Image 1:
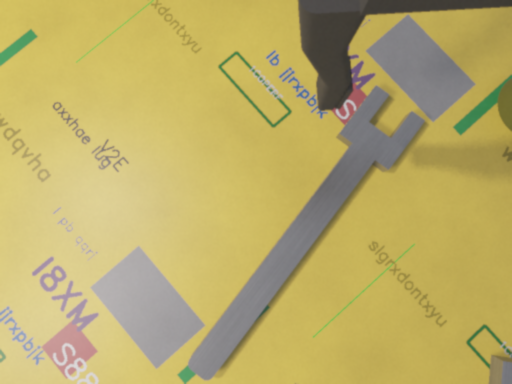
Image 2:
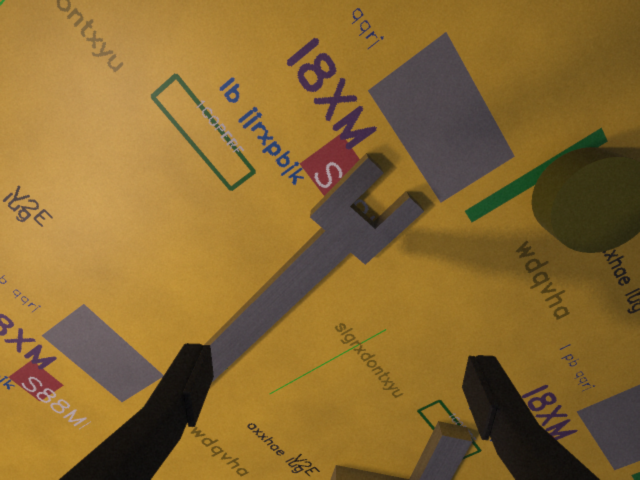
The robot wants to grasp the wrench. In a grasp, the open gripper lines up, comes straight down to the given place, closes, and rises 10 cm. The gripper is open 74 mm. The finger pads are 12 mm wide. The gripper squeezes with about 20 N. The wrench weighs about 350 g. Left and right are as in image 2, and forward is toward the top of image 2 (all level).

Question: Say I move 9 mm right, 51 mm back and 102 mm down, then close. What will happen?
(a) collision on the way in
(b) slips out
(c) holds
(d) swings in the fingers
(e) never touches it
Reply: a

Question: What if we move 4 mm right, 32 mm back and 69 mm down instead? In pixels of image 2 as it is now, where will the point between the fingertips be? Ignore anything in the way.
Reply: (344, 318)

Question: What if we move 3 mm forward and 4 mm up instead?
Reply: (338, 365)

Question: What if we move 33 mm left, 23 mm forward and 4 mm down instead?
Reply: (223, 289)

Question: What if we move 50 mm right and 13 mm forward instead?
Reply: (521, 332)

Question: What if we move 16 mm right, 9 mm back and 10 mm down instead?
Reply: (386, 369)

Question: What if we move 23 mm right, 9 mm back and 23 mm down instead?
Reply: (402, 343)

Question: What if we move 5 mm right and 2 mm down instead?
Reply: (355, 362)

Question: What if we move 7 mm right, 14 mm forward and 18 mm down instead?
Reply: (359, 292)
